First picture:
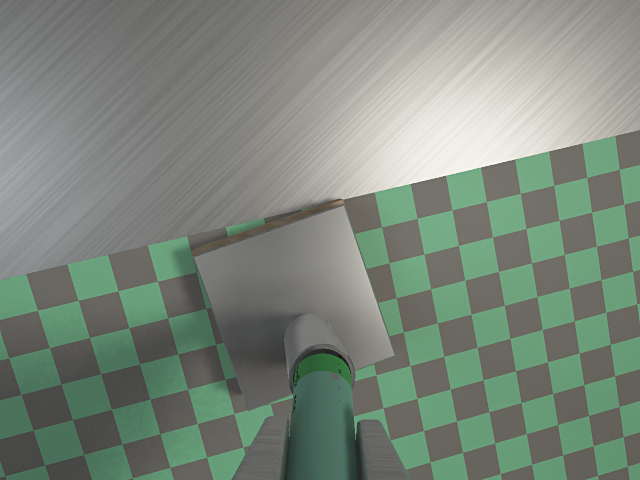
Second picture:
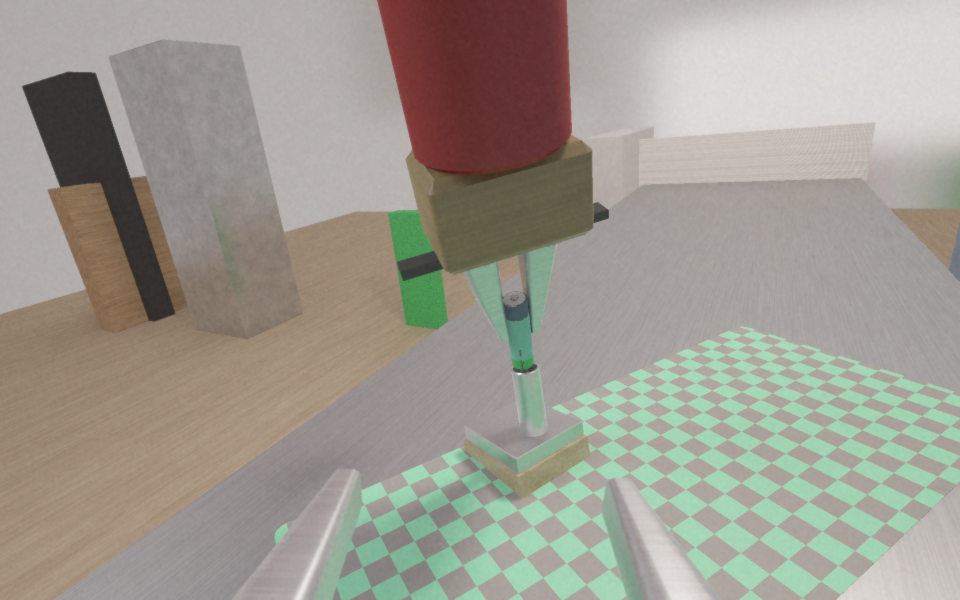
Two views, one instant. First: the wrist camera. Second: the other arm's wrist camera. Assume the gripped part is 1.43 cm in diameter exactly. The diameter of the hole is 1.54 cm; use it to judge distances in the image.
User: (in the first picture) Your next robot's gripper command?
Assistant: Tilt the gripped part's rear end 12 deg right and 17 deg towards the camera, pivoting on its tip. Move the gripped part 1.5 mm away from the camera. Then guide it straight in.
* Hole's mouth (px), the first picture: [322, 377]
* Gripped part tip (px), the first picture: [322, 376]
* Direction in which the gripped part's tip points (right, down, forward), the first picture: [0.01, -0.37, 0.93]
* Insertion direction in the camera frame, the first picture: [-0.10, -0.03, 0.99]
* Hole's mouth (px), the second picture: [525, 367]
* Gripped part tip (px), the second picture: [523, 361]
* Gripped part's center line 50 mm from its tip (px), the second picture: [514, 298]
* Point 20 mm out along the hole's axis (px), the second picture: [520, 338]
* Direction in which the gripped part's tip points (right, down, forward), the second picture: [0.15, 0.80, 0.58]
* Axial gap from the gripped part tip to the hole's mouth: 3.7 mm
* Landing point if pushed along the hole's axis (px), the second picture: [523, 367]
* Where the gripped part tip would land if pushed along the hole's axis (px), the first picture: [321, 371]
